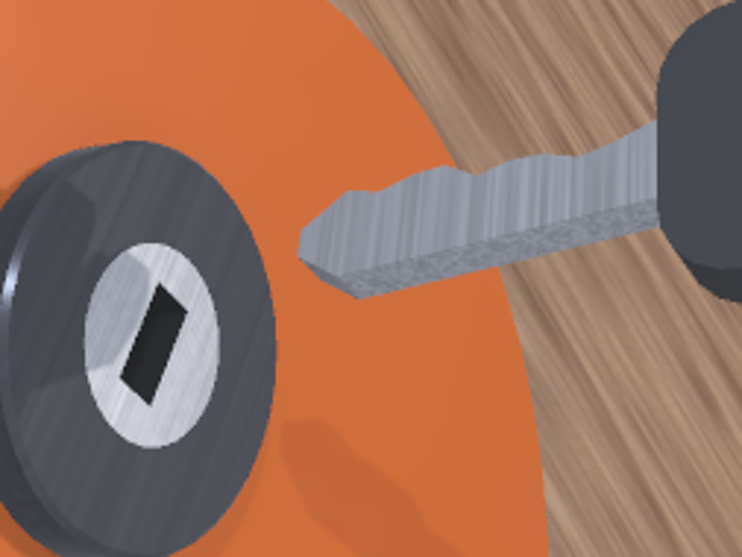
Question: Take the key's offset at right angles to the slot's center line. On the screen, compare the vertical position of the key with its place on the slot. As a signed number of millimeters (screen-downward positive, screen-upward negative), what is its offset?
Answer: -4.1 mm
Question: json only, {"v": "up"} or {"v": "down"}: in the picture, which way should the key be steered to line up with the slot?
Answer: {"v": "down"}
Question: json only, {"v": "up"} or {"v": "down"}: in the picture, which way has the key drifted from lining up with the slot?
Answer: {"v": "up"}
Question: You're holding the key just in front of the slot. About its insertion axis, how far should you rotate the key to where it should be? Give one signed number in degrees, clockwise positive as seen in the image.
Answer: +4°
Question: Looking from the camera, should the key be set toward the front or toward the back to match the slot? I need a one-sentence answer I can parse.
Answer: It should be set toward the front.
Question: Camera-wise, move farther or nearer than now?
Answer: Nearer
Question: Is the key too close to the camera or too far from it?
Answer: Too far
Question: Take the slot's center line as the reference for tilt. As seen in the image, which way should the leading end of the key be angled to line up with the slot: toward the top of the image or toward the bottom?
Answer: top
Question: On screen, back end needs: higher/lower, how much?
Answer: Lower, 6°
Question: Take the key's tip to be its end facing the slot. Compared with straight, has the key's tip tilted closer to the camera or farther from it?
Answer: Closer to the camera.
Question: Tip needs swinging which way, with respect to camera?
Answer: Away from the camera.
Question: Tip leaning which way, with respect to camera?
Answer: Toward the camera.
